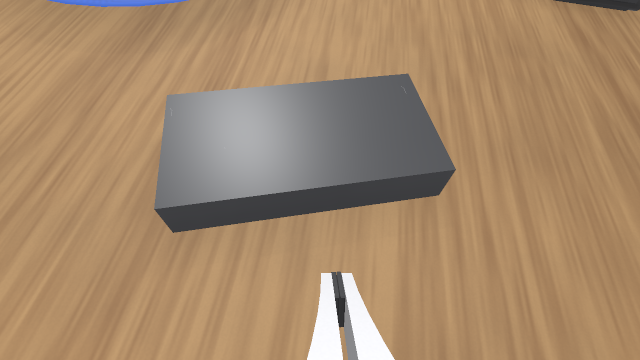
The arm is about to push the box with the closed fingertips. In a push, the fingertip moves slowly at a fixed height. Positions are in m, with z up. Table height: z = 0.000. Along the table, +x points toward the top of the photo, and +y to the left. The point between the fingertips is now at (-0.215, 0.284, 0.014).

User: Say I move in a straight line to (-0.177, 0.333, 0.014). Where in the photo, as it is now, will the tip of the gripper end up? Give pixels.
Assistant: (209, 187)

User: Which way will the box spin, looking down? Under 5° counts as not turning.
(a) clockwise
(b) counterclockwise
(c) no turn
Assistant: a

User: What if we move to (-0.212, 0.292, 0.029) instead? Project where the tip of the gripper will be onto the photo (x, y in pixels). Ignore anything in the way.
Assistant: (311, 261)
